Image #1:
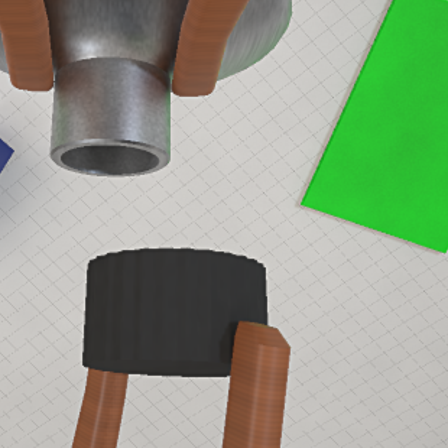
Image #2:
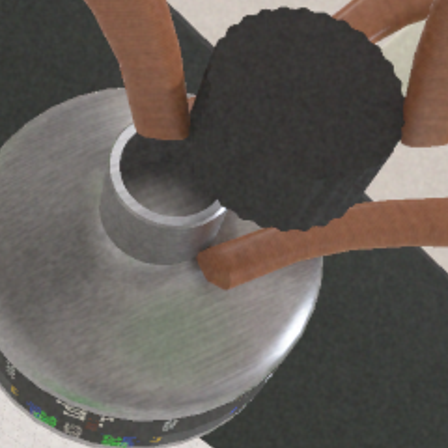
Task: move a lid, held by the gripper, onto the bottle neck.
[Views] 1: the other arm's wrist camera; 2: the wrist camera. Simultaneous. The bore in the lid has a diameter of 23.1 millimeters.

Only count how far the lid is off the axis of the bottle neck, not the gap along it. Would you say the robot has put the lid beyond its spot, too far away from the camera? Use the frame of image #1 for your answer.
No
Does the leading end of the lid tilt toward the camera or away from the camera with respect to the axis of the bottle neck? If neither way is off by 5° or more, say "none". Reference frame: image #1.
none
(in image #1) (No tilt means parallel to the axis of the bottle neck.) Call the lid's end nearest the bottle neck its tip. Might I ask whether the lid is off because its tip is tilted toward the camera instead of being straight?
No
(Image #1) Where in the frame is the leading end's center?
(175, 268)
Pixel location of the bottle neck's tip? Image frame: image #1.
(109, 160)
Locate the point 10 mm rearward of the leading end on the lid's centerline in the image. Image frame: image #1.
(175, 333)
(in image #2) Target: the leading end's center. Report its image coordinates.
(279, 145)
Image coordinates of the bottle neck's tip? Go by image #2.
(174, 167)
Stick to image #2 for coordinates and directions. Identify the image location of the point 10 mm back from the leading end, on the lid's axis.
(298, 109)
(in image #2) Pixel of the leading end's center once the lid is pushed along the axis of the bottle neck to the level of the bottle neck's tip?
(250, 205)
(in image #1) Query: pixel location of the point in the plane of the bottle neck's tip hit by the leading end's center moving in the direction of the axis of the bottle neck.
(175, 147)
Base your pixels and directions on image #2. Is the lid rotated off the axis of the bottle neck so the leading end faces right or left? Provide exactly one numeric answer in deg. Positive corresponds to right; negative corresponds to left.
-1
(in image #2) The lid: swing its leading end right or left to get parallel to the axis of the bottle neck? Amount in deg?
1° right
